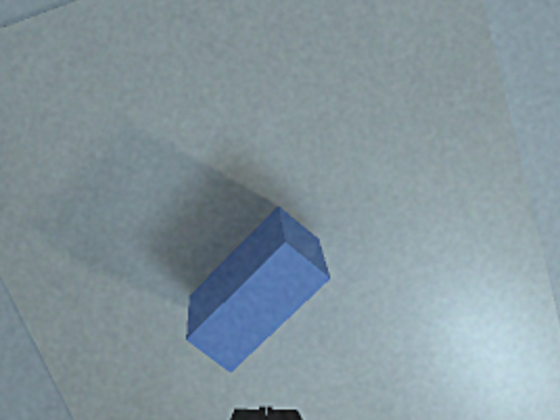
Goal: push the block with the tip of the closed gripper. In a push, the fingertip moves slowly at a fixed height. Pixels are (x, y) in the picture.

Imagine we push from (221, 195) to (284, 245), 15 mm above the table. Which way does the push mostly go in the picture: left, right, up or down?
right

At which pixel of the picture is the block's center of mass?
(255, 287)

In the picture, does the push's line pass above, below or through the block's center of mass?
Above it

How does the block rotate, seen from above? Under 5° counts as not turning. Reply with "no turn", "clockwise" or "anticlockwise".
clockwise
